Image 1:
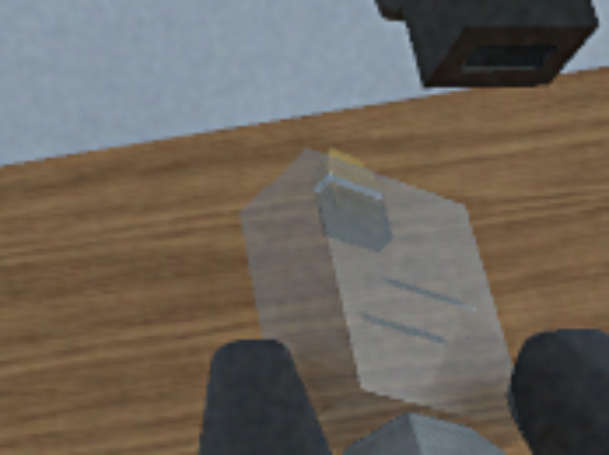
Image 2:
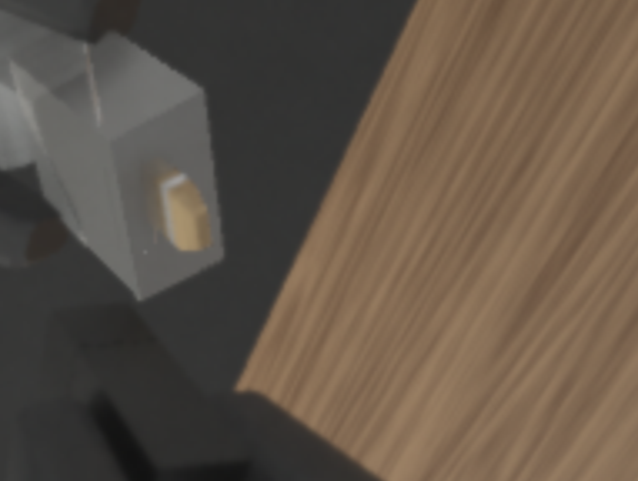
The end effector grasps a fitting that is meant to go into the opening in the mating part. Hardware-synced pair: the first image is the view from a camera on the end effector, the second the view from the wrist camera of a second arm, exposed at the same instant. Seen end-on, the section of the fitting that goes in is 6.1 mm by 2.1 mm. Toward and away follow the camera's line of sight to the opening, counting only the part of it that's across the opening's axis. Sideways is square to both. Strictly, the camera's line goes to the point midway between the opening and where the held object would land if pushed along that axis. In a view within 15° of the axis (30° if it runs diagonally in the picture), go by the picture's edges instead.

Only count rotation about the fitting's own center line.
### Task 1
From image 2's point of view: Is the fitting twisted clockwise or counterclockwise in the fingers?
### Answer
Counterclockwise
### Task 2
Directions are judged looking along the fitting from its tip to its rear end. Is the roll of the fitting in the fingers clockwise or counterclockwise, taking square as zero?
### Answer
Counterclockwise
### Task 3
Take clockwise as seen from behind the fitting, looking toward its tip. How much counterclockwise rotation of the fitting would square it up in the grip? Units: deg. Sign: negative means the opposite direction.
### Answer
29
